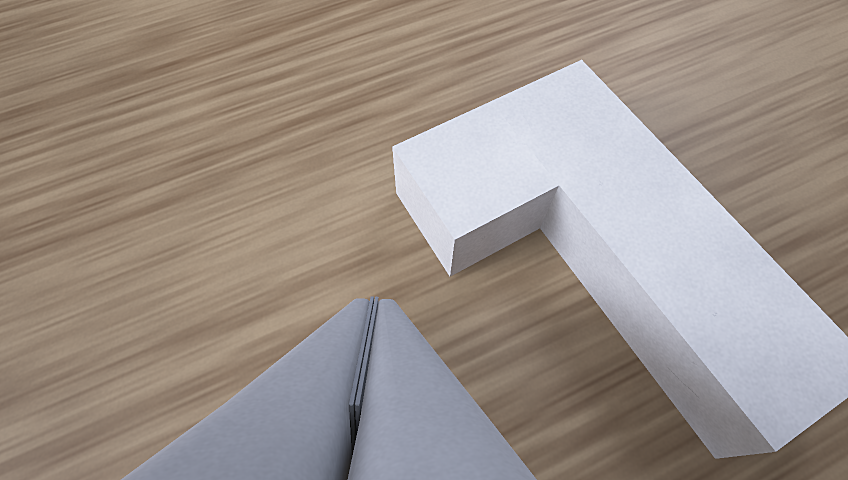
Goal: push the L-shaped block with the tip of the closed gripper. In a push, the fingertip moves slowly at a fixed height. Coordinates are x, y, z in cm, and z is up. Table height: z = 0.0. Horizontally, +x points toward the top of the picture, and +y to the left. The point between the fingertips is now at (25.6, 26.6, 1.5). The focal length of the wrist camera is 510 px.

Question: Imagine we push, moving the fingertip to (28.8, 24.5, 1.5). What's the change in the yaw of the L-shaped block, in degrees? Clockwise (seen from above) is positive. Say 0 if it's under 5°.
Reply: 17

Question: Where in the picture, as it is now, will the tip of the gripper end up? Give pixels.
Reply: (473, 189)

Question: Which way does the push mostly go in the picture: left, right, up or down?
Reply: up
